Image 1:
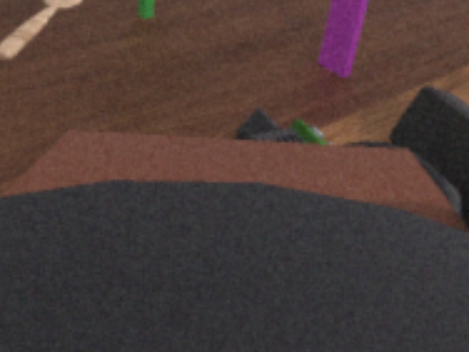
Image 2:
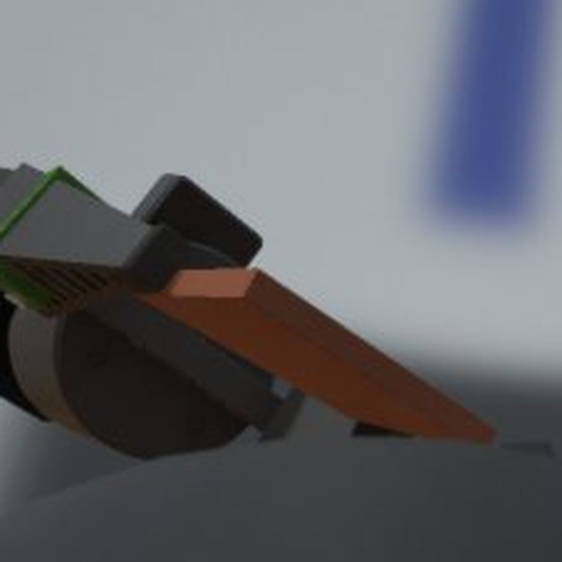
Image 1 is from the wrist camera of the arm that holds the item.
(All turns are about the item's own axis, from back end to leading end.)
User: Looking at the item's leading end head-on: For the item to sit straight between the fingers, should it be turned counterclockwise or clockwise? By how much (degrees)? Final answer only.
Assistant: clockwise, 7.3°

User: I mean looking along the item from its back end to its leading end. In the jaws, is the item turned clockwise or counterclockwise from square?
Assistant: clockwise
